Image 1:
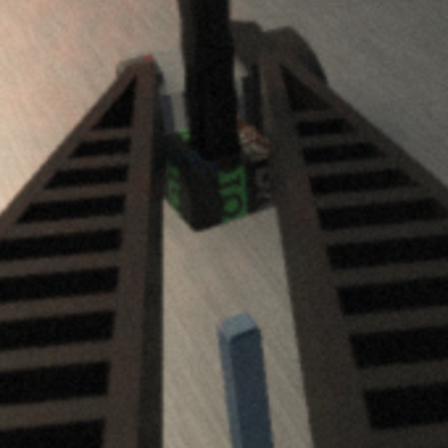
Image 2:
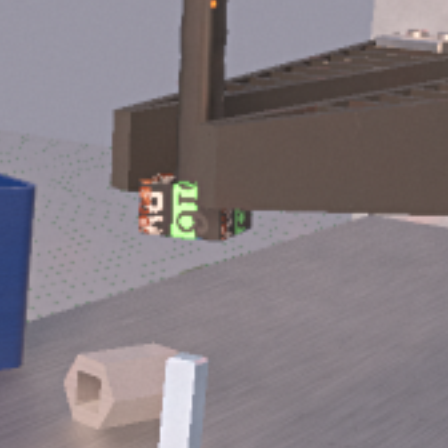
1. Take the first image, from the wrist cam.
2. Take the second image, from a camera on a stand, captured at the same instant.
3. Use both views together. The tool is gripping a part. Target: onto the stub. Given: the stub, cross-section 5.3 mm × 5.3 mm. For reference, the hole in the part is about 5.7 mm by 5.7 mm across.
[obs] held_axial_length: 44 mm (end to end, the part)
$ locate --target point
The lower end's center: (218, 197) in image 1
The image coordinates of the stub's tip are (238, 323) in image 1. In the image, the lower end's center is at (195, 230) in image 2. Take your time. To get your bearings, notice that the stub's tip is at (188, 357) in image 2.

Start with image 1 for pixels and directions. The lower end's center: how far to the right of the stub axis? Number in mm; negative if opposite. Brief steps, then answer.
Lower end at (218, 197), stub at (238, 323)
Gap along the axis ≈ 21.6 mm
Pushed straight on, it lands at (233, 318)
Its miss has a component of 4.0 px left
Scale that way ≈ 6.53 px/mm
Offset = 4.0 / 6.53 = 0.6 mm
Final answer: -0.6

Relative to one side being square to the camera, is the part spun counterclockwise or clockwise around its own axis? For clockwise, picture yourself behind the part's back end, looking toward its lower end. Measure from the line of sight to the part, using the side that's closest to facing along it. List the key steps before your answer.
Across its lower end, its midline runs from (173, 211) to (262, 182)
Square to the camera, that would run from (169, 201) to (267, 192)
So it's rolled about 23° counterclockwise
Final answer: Counterclockwise

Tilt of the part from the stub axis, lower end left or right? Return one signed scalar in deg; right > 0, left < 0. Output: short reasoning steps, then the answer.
Lower end at (218, 197)
30 mm back along its center line: (204, 9)
If it were straight, that would be at (196, 12)
The difference has a component of 7.7 px right
At about 7.11 px/mm, that's 7.7 / 7.11 = 1.1 mm
Its back end leans asin(1.1 / 30) = 2° that way, so its lower end points left
Final answer: -2

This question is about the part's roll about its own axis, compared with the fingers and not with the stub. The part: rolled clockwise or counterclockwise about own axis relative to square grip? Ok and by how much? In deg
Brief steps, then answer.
Across its lower end, its midline runs from (173, 211) to (262, 182)
Square in the fingers, that would run from (169, 201) to (267, 192)
So it's rolled about 23° counterclockwise
Final answer: Counterclockwise, 23 degrees

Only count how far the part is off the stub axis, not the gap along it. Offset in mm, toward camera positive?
-1.5 mm

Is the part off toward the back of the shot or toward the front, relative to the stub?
Toward the back

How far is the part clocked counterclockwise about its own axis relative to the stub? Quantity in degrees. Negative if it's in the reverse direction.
3

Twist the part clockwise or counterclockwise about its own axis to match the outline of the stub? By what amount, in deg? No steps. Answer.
Clockwise, 3 degrees

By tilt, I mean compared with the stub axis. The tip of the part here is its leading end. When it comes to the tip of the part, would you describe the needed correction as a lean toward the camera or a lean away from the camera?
Away

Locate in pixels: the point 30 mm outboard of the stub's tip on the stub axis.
(217, 152)

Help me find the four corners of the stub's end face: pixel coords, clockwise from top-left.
(220, 321), (244, 311), (255, 326), (231, 336)

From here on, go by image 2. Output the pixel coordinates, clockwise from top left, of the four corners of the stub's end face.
(171, 357), (182, 352), (204, 357), (193, 361)

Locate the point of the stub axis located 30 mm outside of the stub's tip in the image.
(204, 178)

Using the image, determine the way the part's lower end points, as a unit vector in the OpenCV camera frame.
[-0.04, 0.98, 0.17]

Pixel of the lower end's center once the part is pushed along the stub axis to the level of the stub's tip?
(184, 359)
